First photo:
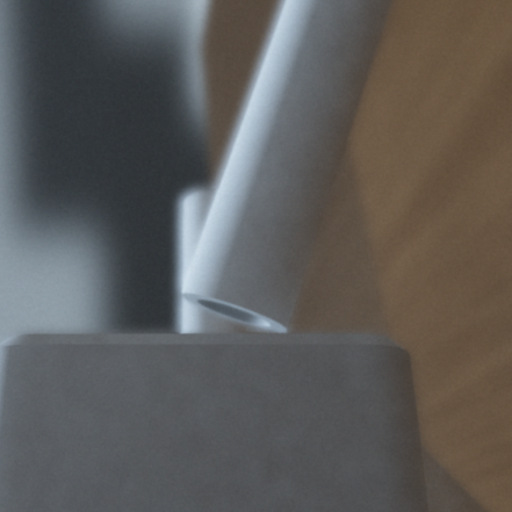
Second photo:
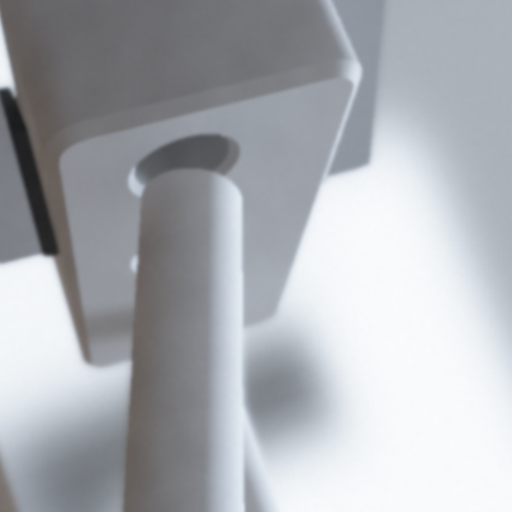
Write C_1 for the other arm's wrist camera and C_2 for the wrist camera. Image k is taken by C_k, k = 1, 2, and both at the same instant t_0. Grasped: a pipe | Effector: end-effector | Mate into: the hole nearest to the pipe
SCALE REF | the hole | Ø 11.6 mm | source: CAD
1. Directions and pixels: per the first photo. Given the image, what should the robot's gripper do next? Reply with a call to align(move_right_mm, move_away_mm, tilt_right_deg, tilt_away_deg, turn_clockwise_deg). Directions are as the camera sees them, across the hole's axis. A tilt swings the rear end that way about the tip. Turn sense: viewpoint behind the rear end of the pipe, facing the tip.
align(-0.9, 1.2, -20, 10, 0)
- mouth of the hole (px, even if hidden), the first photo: (224, 365)
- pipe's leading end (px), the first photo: (233, 313)
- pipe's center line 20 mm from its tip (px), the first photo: (293, 133)
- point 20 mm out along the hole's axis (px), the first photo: (222, 185)
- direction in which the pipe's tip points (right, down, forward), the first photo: [-0.33, 0.93, -0.19]
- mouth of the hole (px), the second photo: (184, 168)
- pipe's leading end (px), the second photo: (191, 201)
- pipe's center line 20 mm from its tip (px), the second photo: (187, 357)
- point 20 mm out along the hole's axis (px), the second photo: (240, 323)
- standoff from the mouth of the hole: 4.9 mm
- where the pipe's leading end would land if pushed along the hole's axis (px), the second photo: (177, 164)
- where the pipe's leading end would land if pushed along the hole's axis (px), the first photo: (234, 361)
